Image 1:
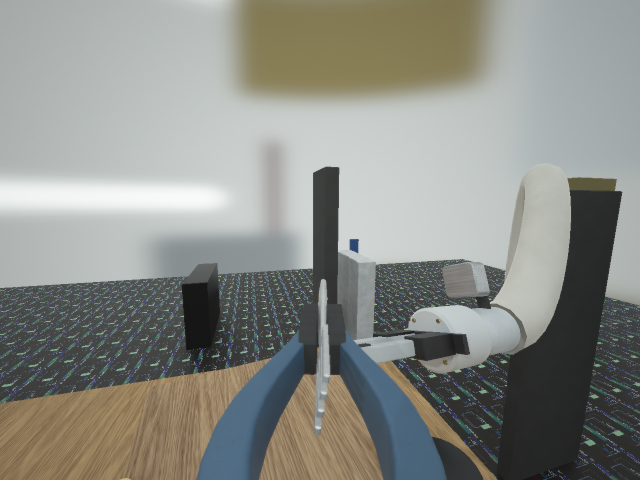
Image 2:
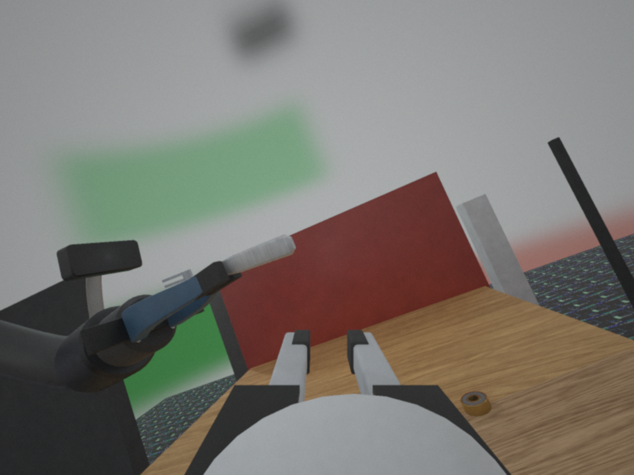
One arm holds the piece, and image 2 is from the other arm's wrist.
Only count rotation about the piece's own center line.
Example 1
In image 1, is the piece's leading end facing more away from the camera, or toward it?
Away

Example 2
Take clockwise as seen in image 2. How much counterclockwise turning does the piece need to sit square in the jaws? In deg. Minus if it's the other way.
-9

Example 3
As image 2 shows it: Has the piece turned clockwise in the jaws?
No

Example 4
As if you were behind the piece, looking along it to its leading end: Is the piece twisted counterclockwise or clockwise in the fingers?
Clockwise
